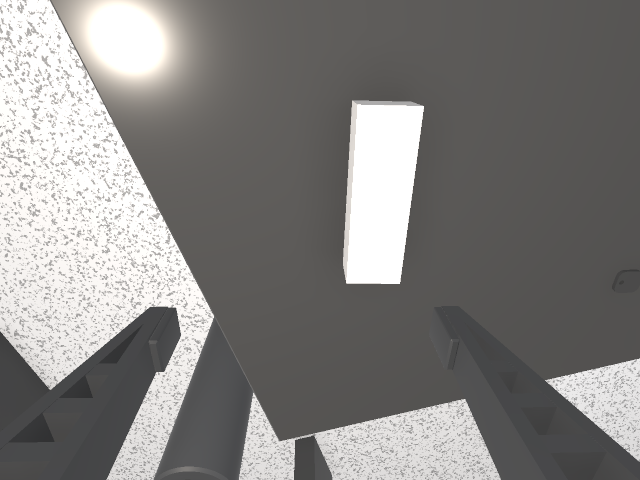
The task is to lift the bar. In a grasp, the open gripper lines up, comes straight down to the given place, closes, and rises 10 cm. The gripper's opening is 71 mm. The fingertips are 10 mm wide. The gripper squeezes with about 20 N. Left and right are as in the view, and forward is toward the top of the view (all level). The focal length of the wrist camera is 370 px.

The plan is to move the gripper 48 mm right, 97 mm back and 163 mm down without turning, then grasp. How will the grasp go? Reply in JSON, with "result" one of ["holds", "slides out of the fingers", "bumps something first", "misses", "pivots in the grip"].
{"result": "misses"}

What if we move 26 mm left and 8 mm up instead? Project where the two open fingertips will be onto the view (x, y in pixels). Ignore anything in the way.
(67, 342) and (341, 340)

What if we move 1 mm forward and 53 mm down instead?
(219, 236) and (392, 237)

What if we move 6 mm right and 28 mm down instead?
(221, 270) and (423, 270)
